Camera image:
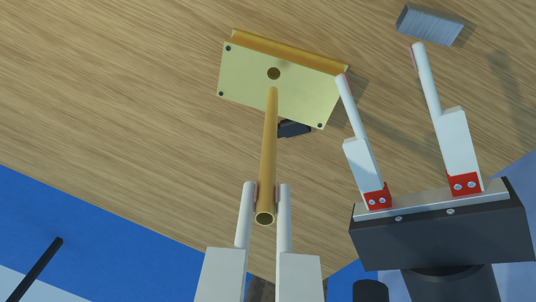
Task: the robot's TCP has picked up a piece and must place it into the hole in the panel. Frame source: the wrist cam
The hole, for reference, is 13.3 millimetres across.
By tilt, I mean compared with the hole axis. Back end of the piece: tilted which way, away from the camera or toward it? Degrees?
Toward the camera, 10°
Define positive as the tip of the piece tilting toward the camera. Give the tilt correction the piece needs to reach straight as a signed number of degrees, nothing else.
10
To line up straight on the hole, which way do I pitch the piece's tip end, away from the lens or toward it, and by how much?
Toward the lens, 10°
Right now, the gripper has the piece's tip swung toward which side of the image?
Left
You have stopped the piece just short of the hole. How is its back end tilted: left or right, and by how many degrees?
Right, 6°
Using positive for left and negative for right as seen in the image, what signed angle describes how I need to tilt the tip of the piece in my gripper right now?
-6°
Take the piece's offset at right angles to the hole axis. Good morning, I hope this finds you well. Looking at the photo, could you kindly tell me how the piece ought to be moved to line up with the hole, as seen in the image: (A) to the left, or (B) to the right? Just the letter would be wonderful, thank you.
A
